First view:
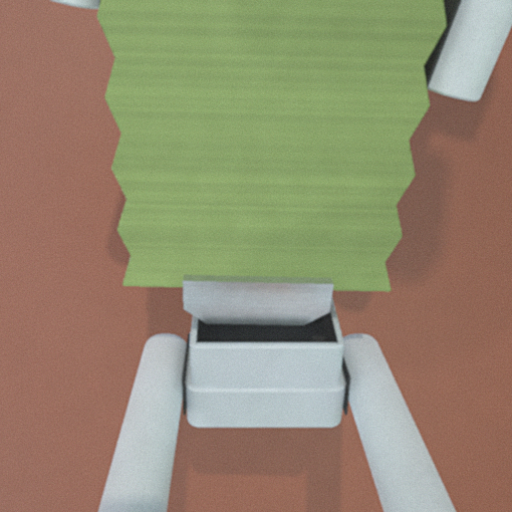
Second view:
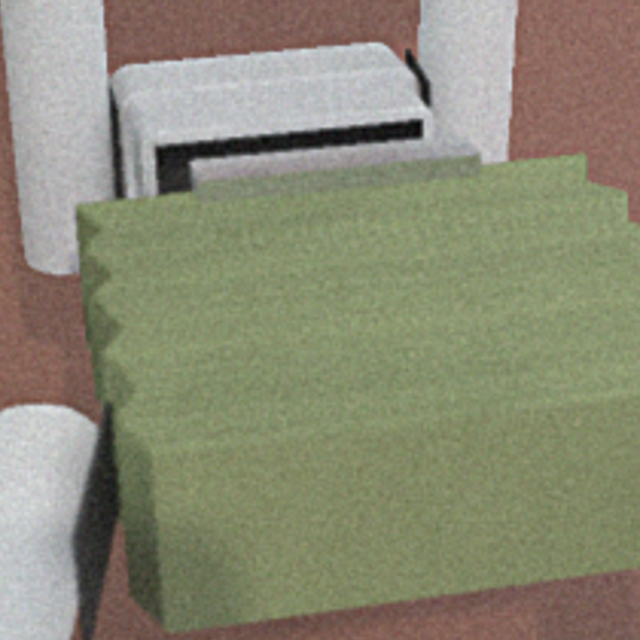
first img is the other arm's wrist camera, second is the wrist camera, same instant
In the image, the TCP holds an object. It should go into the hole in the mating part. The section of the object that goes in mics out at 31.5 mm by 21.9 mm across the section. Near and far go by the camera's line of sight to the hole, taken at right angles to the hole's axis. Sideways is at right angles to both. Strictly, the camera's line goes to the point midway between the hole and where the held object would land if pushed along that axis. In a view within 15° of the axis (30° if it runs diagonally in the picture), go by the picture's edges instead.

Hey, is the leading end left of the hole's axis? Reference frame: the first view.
yes
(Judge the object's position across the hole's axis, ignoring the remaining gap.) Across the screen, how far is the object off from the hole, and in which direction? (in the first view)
2.7 mm to the left
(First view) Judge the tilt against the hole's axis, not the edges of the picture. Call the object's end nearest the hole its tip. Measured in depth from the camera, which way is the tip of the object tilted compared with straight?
Away from the camera
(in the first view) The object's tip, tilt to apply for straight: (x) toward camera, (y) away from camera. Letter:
x
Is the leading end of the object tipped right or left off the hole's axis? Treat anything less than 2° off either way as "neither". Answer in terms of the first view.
neither
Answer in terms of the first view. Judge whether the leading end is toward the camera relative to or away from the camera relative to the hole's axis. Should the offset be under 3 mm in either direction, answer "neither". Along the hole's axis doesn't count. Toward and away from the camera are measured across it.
neither
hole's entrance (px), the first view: (264,314)
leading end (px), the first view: (253,304)
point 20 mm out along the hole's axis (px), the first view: (267,240)
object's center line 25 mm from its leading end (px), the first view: (259,209)
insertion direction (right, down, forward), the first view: [0.00, 0.84, 0.54]
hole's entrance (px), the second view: (294,221)
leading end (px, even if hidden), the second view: (322,220)
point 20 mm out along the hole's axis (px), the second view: (330,285)
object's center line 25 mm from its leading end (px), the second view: (367,299)
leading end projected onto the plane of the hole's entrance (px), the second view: (316,210)
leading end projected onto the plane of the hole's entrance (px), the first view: (253,316)
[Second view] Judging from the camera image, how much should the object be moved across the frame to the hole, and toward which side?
2.9 mm toward the left
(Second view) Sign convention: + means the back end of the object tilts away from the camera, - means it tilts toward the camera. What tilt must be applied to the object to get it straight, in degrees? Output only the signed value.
+2.0
